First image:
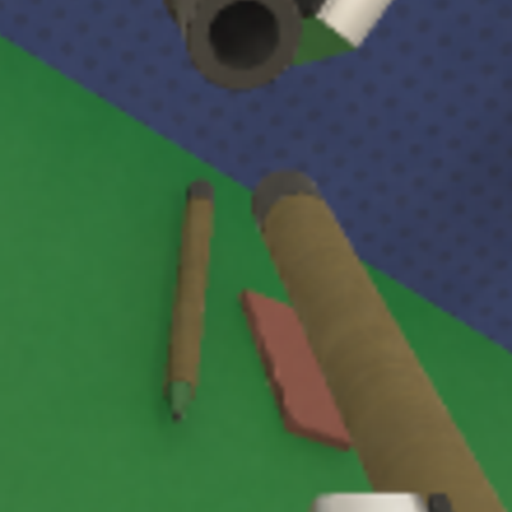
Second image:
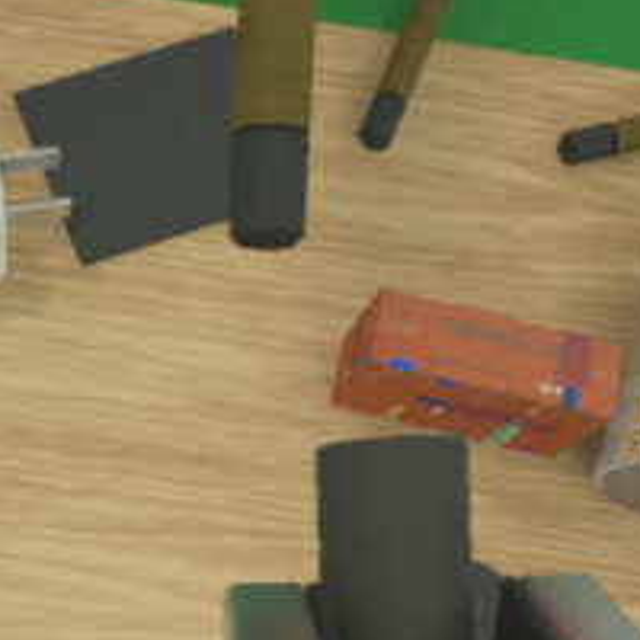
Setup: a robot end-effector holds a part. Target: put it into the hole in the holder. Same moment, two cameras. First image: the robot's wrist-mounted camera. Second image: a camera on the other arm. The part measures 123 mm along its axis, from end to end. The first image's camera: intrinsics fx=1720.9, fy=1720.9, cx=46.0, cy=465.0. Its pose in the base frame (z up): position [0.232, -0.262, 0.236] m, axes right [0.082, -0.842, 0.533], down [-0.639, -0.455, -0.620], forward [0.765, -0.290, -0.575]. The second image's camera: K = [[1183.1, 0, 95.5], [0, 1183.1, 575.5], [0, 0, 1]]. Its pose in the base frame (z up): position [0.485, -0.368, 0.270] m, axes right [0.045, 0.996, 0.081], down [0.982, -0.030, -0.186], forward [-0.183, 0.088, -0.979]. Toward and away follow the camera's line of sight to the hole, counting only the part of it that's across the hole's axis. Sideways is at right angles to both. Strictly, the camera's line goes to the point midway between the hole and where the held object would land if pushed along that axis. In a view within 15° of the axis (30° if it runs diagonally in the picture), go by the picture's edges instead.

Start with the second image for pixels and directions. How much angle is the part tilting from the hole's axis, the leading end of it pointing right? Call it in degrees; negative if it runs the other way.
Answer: -5
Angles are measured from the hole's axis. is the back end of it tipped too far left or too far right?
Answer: right
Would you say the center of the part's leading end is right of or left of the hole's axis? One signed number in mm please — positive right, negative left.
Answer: -12.7
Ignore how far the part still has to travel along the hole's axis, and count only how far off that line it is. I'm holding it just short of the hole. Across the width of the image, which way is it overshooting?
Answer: To the left.
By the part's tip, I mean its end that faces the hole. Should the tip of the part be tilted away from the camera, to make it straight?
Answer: No
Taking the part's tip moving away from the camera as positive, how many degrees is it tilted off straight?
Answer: 4°
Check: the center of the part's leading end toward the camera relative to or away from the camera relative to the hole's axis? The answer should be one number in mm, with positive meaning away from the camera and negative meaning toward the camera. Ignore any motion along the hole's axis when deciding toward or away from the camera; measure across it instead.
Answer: 6.8
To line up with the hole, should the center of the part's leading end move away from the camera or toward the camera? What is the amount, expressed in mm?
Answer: Toward, 6.8 mm
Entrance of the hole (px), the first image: [243, 35]
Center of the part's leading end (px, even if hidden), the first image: [284, 200]
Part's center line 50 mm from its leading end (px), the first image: [354, 339]
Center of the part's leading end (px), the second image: [266, 245]
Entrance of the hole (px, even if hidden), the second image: [390, 444]
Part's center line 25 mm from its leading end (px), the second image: [276, 18]
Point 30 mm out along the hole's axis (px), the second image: [381, 161]
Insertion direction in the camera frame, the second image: [0.03, 1.00, 0.00]
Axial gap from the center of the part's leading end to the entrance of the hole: 24.1 mm
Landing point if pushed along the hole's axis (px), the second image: [272, 456]
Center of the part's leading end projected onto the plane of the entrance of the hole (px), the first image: [261, 134]
